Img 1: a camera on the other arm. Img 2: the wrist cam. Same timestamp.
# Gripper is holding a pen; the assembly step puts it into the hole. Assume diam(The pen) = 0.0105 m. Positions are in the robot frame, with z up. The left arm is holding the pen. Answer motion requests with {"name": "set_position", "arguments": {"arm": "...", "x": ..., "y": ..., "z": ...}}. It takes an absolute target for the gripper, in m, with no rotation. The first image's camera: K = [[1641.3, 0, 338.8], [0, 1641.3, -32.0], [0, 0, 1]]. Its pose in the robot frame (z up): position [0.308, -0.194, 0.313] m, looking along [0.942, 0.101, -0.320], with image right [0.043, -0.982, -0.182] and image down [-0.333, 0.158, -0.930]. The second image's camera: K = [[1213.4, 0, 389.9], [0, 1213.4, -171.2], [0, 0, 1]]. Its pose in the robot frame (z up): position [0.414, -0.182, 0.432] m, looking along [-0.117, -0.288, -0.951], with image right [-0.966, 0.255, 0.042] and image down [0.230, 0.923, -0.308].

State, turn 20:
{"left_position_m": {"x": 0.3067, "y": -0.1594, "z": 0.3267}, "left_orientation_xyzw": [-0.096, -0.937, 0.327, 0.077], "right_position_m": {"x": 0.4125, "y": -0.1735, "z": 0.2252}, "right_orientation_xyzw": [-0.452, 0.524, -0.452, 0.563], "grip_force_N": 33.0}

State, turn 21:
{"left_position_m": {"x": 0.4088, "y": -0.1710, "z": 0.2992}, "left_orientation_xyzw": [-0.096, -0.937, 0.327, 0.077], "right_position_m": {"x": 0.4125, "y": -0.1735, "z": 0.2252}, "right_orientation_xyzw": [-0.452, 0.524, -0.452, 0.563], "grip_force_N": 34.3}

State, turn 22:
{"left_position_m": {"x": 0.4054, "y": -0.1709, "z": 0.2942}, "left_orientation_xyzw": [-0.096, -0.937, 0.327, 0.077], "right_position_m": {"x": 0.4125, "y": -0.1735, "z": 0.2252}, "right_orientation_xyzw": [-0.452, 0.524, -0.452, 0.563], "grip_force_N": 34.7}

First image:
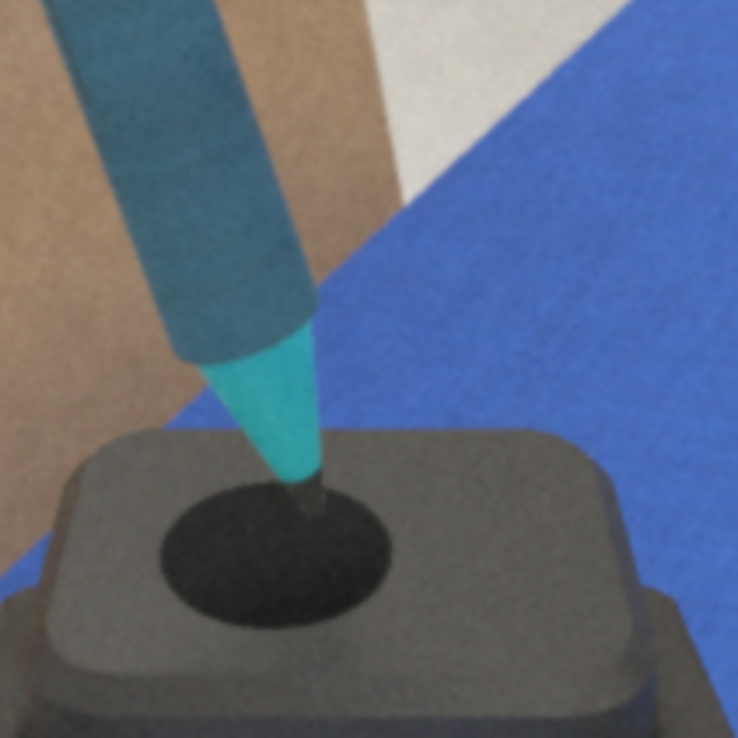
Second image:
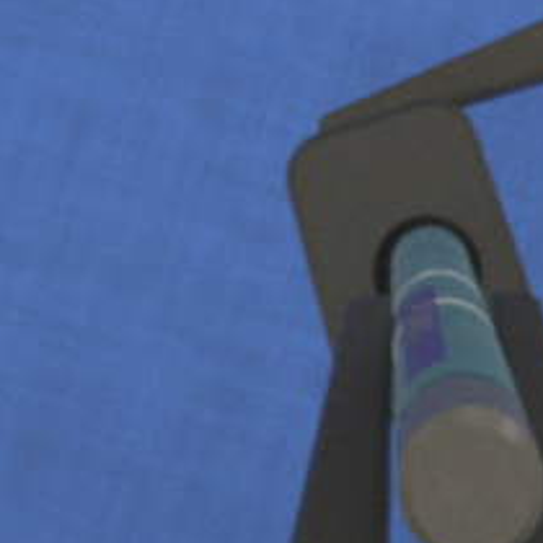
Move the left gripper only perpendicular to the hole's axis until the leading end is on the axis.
{"name": "set_position", "arguments": {"arm": "left", "x": 0.4061, "y": -0.1681, "z": 0.2947}}

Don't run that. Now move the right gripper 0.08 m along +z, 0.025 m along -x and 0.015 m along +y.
{"name": "set_position", "arguments": {"arm": "right", "x": 0.3875, "y": -0.1585, "z": 0.3052}}
